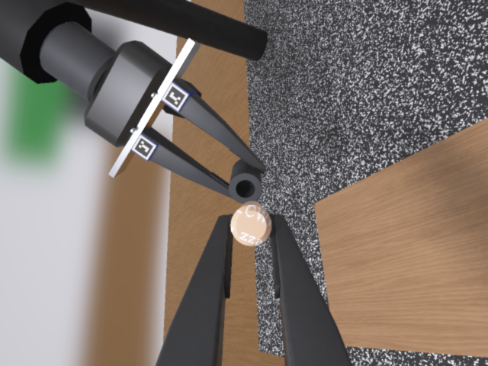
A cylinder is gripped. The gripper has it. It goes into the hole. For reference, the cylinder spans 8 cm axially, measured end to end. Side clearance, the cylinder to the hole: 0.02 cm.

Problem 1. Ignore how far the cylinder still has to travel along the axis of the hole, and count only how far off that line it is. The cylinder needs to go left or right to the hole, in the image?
Left
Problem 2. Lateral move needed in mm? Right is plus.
-5 mm
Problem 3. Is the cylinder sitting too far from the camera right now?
No
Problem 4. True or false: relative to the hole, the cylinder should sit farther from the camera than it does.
True
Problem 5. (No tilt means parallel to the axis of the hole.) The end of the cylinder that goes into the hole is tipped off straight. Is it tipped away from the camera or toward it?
away
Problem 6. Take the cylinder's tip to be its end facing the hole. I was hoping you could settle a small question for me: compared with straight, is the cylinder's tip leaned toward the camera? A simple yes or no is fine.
No
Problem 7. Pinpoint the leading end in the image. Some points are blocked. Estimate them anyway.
[251, 213]
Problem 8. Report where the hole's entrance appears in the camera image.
[245, 189]
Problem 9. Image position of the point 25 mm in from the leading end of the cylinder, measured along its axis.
[251, 215]
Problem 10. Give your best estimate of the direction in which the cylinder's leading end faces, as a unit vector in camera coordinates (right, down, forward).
[0.03, 0.04, 1.00]
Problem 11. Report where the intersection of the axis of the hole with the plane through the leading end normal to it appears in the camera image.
[243, 225]
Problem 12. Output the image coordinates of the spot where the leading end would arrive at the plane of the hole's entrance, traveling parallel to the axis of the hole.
[252, 178]
